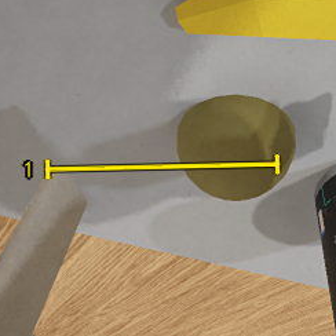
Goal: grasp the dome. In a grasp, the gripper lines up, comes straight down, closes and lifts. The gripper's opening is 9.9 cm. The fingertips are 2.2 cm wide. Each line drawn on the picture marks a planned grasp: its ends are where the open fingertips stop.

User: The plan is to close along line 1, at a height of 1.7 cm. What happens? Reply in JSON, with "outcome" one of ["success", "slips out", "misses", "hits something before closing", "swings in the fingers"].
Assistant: {"outcome": "hits something before closing"}
